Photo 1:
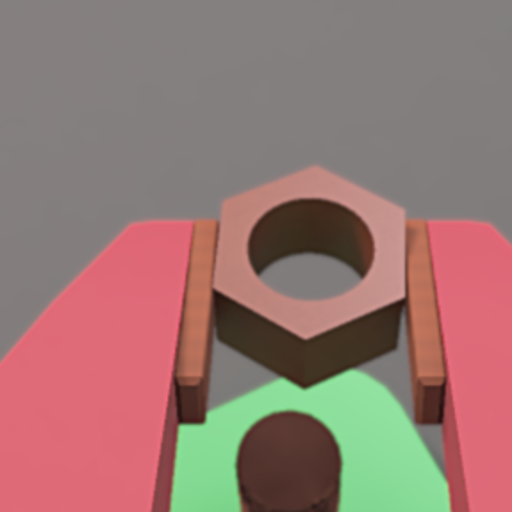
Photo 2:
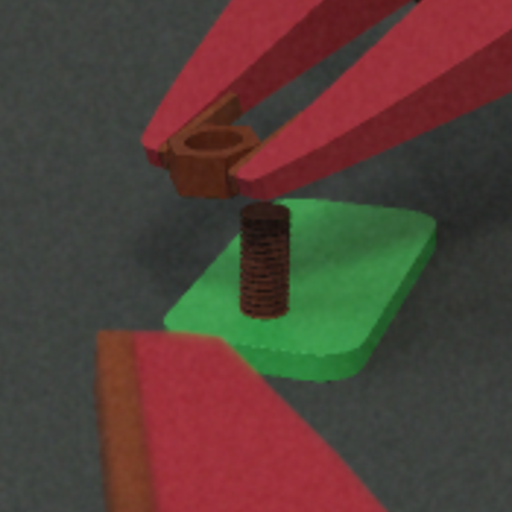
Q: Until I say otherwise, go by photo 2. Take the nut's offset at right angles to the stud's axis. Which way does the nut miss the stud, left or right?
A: left
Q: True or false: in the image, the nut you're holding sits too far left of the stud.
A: True
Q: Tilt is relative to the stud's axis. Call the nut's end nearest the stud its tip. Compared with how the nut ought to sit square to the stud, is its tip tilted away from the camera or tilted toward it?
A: Away from the camera
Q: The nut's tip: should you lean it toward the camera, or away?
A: toward
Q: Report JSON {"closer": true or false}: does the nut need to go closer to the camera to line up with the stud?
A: {"closer": false}
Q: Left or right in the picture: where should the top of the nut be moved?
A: Right
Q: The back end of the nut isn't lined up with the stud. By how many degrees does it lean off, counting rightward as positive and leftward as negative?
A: -4°
